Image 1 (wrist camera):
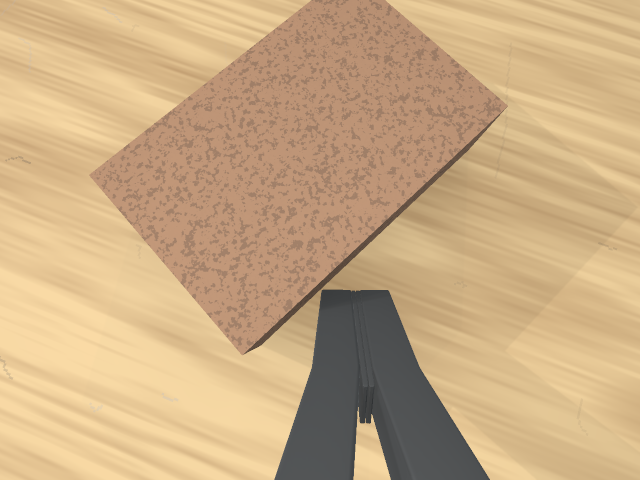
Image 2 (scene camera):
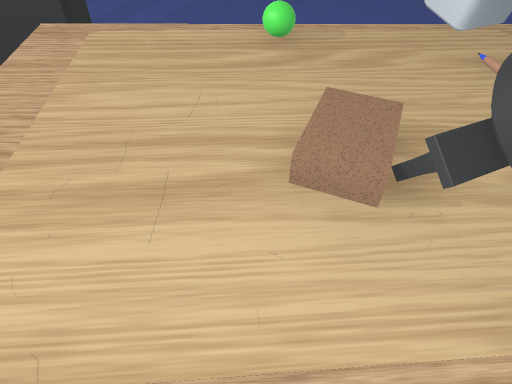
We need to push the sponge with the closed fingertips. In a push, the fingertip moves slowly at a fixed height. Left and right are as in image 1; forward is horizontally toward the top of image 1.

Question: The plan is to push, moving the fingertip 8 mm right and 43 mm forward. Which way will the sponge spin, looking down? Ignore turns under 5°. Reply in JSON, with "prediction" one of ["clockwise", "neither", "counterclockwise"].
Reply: {"prediction": "counterclockwise"}

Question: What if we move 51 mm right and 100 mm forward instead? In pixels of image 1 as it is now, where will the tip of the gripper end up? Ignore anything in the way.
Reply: (488, 25)

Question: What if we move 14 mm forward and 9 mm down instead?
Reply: (351, 263)

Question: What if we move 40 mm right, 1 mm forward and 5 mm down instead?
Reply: (477, 302)

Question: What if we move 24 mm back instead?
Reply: (356, 389)
